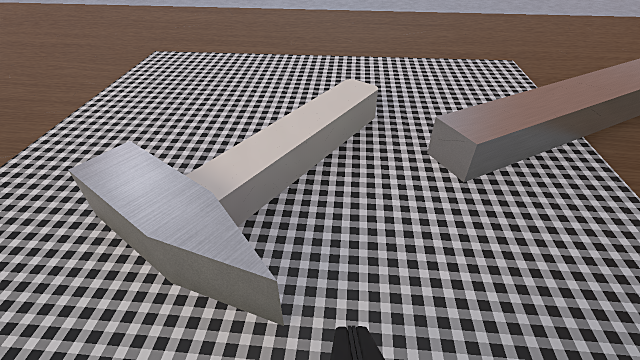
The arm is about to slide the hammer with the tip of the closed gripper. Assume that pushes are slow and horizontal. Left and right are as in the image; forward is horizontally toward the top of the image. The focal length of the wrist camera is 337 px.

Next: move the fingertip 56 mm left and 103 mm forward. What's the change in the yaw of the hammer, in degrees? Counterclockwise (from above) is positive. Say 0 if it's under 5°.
28

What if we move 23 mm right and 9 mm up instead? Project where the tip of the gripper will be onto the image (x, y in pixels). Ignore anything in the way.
(424, 317)

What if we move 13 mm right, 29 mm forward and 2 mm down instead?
(378, 263)

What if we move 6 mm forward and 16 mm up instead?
(352, 288)

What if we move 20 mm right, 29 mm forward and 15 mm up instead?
(402, 234)
